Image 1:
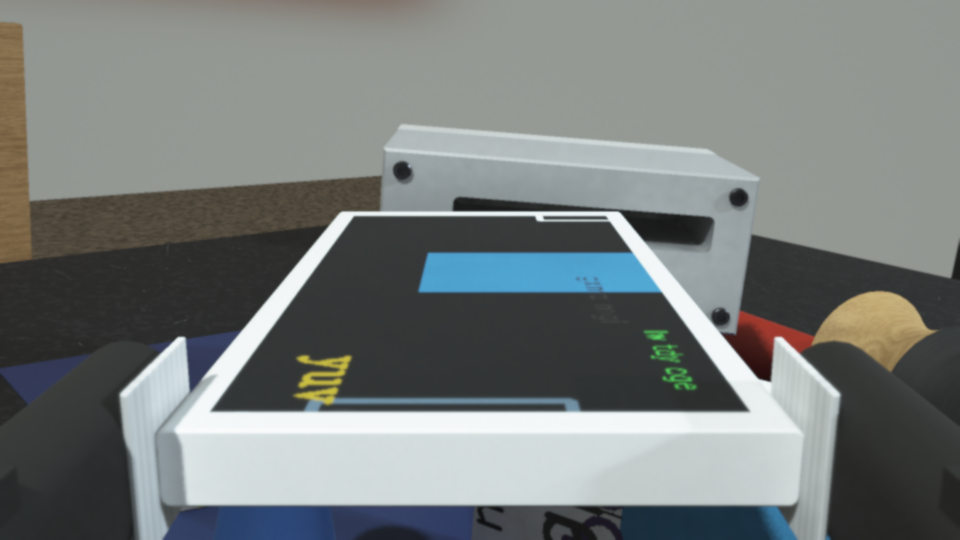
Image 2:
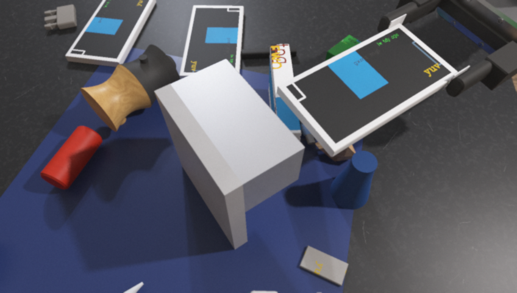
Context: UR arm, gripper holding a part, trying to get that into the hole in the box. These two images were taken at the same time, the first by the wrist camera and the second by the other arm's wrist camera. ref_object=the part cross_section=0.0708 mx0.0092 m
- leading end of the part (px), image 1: [480, 229]
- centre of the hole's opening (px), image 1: [582, 225]
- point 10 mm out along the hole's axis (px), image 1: [586, 232]
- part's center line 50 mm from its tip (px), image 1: [480, 278]
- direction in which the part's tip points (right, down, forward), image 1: [0.00, -0.23, 0.97]
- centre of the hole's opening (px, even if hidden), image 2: [259, 109]
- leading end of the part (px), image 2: [303, 120]
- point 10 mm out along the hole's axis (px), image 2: [269, 103]
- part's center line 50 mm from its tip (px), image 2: [352, 92]
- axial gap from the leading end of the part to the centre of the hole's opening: 21.6 mm
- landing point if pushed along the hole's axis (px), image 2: [280, 133]
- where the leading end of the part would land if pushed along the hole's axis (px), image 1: [479, 213]

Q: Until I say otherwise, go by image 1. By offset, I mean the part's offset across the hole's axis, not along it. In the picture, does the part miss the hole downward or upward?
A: It misses upward in the picture.

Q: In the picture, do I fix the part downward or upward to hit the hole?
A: Fix it downward in the picture.

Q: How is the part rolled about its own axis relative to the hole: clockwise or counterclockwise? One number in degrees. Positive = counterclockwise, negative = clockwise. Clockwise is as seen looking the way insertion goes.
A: 5

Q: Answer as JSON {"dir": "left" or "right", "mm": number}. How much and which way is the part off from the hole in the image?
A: {"dir": "left", "mm": 28.2}

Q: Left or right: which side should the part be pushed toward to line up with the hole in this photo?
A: right

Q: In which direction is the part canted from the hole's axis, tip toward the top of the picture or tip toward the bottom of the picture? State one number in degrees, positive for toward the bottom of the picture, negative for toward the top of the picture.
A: 1
